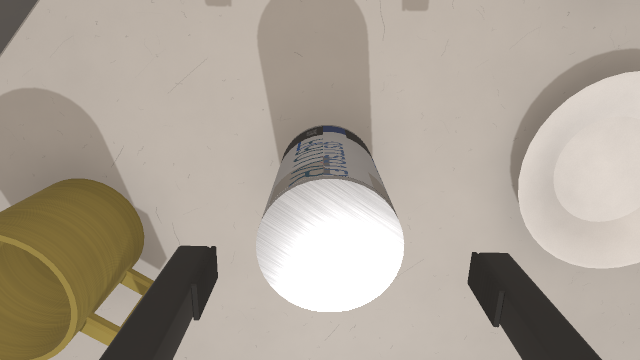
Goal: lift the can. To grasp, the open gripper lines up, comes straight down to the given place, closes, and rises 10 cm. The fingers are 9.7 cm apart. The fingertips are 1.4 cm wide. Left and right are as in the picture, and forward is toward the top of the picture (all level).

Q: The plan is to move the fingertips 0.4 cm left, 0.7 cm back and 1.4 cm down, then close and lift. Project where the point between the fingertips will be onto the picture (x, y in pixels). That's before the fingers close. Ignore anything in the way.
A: (332, 262)

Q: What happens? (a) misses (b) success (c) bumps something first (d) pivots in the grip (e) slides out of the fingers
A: a
